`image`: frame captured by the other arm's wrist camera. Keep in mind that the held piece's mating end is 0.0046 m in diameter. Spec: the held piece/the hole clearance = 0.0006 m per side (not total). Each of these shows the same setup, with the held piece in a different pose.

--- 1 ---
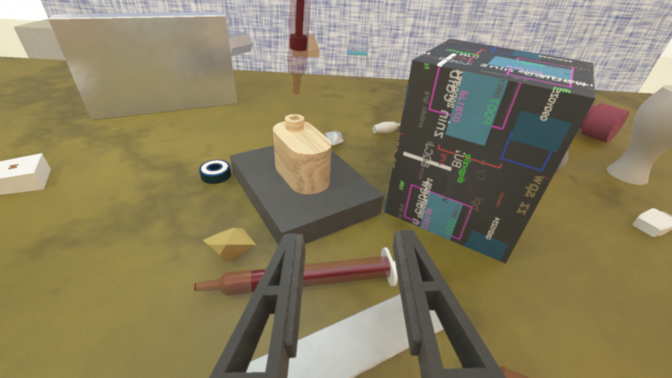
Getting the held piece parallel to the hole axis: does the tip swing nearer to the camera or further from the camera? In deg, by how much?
4 deg nearer

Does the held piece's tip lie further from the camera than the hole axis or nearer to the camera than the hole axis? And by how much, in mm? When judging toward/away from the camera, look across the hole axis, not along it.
1 mm further

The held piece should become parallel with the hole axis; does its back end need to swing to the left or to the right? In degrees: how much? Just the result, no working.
4 deg left
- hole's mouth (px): (294, 118)
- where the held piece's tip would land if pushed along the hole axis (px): (296, 117)
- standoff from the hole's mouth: 15 mm

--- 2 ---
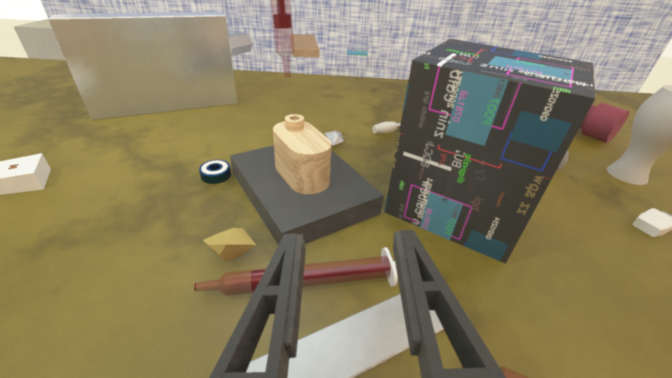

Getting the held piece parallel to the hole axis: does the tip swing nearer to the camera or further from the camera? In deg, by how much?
16 deg further

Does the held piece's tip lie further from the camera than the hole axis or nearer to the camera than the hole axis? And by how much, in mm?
1 mm further

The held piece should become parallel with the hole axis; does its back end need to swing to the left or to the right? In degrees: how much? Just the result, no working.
4 deg right
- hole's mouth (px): (294, 118)
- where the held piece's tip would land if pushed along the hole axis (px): (289, 117)
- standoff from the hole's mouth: 24 mm

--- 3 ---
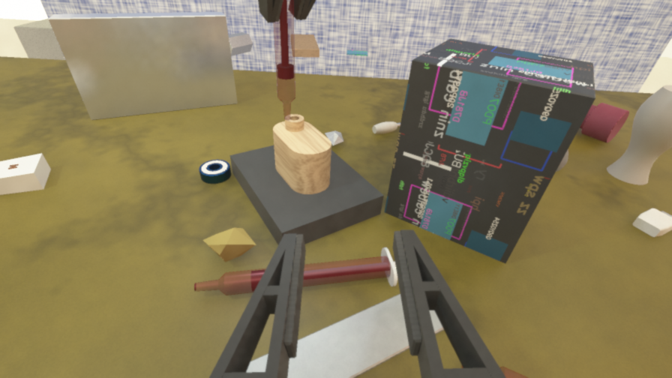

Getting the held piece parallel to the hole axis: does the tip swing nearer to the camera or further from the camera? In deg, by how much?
0 deg

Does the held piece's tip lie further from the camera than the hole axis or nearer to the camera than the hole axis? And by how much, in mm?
1 mm nearer

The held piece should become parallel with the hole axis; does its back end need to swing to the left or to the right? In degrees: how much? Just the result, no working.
0 deg
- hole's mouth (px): (294, 118)
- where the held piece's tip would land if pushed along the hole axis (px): (287, 119)
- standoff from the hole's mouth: 0 mm

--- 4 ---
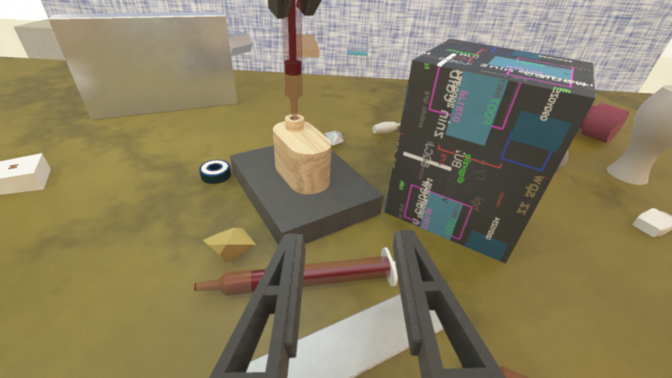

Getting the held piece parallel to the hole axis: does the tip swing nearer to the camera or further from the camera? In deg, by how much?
0 deg

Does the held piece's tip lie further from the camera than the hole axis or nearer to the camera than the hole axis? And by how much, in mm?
0 mm

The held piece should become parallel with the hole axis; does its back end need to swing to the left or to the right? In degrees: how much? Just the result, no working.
0 deg
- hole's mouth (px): (294, 118)
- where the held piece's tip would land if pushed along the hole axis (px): (294, 118)
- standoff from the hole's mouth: 2 mm

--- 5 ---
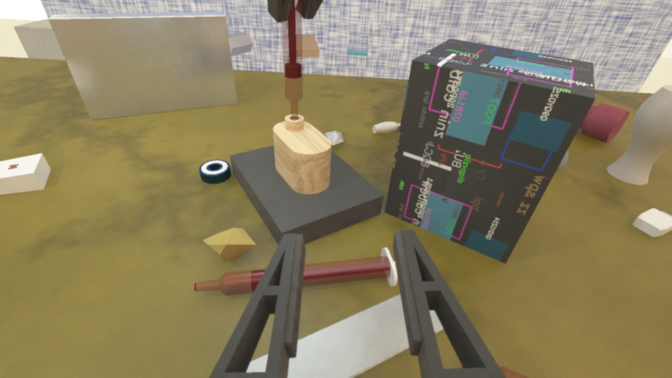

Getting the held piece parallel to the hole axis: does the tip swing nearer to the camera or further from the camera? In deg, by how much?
0 deg

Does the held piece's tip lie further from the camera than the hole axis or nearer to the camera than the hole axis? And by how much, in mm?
0 mm

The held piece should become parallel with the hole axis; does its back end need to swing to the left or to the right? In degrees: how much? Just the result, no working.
0 deg
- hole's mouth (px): (294, 118)
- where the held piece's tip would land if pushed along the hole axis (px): (294, 118)
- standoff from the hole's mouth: 0 mm

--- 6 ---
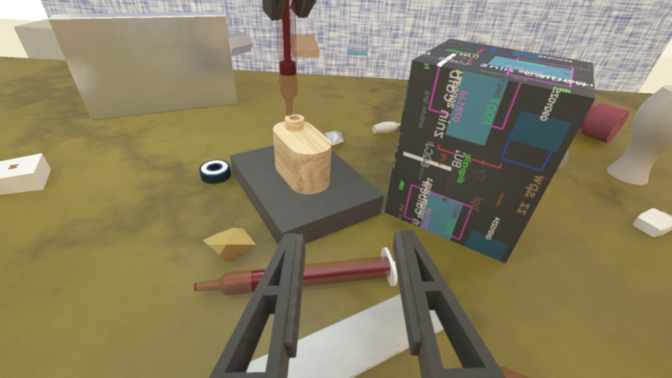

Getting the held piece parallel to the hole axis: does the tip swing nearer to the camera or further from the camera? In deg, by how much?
0 deg

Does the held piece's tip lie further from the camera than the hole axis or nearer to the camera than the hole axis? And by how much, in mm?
4 mm further

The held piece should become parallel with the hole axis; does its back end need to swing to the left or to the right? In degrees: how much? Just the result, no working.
0 deg
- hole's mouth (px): (294, 118)
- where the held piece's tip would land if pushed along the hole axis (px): (289, 115)
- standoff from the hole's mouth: 0 mm

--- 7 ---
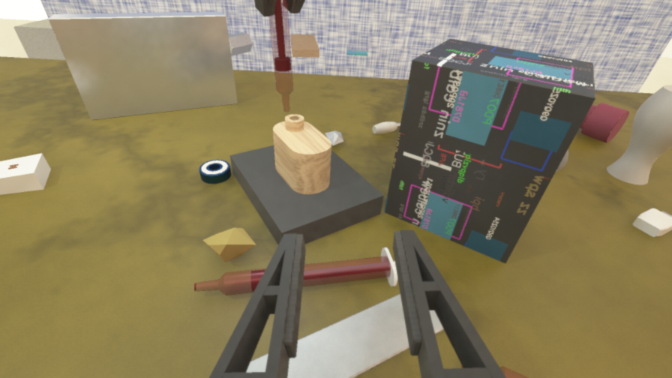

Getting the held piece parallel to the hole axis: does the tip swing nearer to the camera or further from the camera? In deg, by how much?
2 deg further

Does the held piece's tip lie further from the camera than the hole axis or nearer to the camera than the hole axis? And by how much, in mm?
8 mm further

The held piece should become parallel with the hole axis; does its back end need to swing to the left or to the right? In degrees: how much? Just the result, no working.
2 deg right
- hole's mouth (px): (294, 118)
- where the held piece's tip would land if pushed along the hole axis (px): (286, 112)
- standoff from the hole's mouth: 1 mm

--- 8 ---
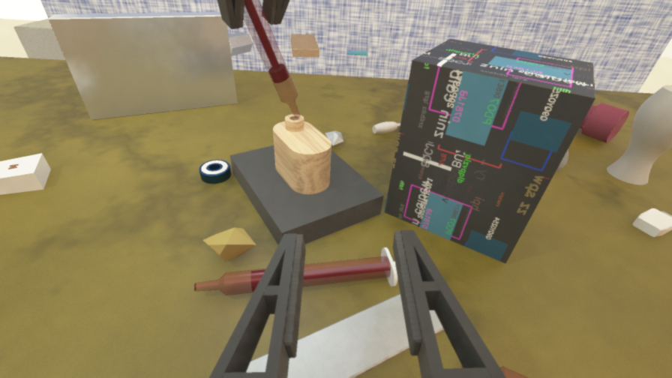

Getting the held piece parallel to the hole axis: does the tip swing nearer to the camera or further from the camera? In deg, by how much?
7 deg nearer

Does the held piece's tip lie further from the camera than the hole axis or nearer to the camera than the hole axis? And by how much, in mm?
3 mm nearer

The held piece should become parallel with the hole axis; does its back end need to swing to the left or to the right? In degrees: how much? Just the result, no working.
20 deg right
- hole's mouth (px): (294, 118)
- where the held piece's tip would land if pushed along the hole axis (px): (297, 120)
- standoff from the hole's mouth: 2 mm
